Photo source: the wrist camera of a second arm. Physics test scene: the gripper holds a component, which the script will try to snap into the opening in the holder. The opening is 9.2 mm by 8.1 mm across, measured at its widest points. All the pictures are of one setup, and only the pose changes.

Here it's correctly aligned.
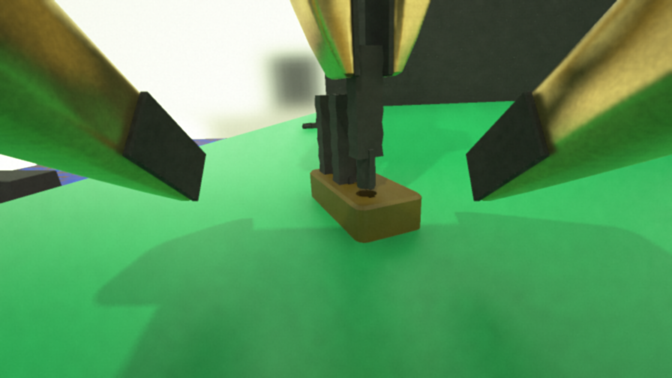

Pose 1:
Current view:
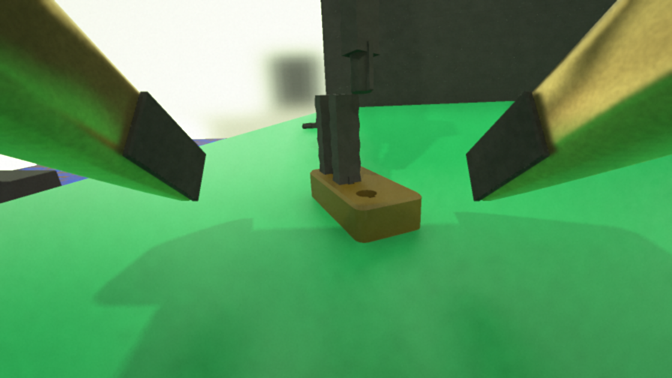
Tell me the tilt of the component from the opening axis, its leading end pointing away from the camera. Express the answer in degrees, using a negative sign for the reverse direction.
-10

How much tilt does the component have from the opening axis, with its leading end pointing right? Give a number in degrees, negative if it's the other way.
0

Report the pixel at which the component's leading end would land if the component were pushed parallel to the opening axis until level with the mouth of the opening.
(363, 195)

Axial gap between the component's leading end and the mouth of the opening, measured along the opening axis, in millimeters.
36.8 mm

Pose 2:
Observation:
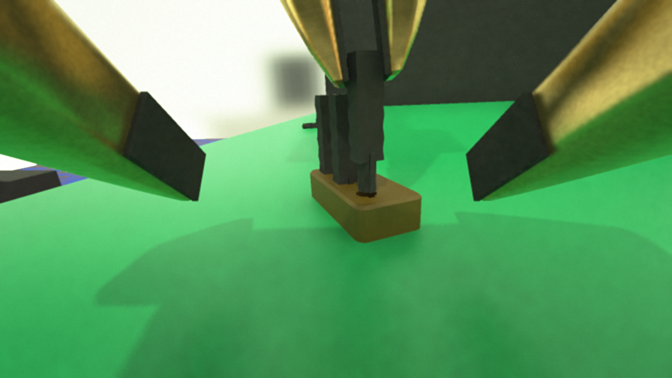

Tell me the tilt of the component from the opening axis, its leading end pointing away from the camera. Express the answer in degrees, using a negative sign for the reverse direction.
0

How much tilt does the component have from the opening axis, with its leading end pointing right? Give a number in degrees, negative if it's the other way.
0

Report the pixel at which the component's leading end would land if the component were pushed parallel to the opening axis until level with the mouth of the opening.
(367, 193)

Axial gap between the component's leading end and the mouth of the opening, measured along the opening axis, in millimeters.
1.4 mm

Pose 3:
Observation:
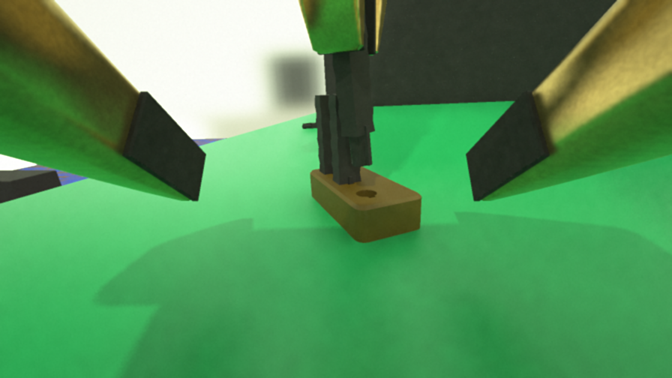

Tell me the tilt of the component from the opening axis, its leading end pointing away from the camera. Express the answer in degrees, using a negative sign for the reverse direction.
2

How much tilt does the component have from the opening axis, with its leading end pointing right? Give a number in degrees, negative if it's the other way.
4

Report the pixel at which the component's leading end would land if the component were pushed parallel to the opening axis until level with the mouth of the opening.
(361, 190)

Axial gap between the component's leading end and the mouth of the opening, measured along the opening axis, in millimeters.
10.6 mm

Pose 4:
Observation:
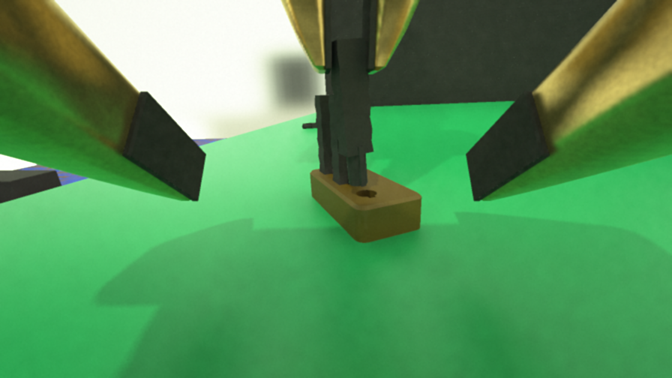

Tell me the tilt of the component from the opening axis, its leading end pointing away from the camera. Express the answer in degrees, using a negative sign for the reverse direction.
2

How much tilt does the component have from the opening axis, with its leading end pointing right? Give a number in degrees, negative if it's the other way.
3

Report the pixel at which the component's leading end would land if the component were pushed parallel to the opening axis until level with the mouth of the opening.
(358, 195)

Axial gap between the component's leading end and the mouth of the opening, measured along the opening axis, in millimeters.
4.7 mm

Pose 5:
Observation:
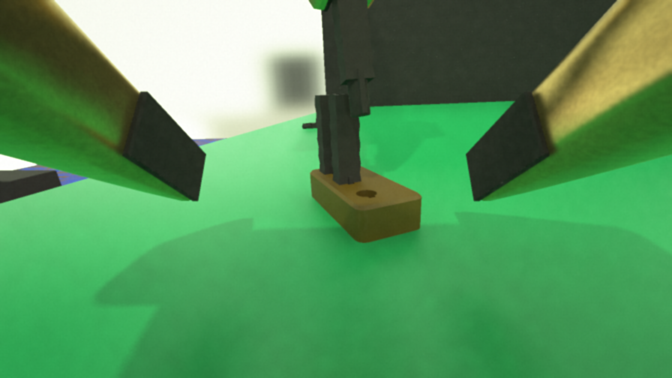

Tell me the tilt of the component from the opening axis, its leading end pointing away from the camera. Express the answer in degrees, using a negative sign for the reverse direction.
-11

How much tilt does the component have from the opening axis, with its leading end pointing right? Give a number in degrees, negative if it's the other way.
5

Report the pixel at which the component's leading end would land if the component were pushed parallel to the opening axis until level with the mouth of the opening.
(362, 192)

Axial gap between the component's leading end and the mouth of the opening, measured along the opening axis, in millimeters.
28.9 mm

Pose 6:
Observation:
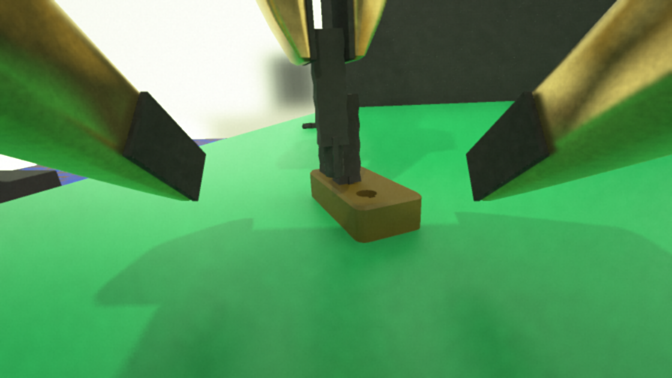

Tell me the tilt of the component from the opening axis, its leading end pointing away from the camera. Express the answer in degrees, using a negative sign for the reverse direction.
1

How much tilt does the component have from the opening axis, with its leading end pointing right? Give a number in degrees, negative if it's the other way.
1

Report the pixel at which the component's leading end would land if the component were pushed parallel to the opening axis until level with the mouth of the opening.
(335, 195)

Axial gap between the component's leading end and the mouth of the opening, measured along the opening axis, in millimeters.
8.0 mm

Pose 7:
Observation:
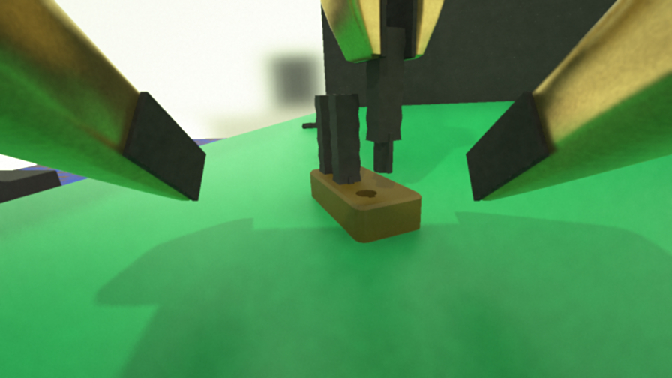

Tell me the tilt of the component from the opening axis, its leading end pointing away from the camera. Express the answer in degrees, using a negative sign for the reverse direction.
0

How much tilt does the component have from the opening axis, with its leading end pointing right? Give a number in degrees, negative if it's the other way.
-1

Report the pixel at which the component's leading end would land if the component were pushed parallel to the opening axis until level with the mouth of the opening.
(382, 190)

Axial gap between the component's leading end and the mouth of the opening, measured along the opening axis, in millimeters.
7.9 mm
